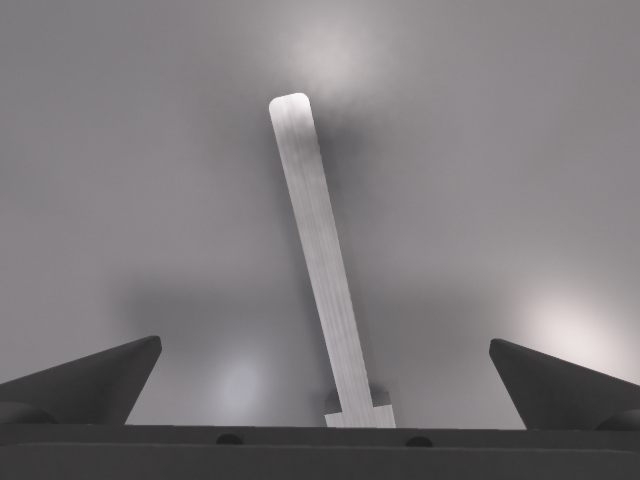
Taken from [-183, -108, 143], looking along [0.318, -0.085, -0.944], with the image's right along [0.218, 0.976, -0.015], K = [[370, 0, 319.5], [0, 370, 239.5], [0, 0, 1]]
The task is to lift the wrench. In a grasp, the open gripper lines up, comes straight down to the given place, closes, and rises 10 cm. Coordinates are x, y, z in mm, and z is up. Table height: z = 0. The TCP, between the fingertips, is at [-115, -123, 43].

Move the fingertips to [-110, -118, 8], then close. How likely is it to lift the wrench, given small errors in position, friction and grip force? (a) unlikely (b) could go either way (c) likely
b

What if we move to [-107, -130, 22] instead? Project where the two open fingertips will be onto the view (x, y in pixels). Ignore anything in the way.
[175, 330] and [451, 332]

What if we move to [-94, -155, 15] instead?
[134, 358] and [386, 360]
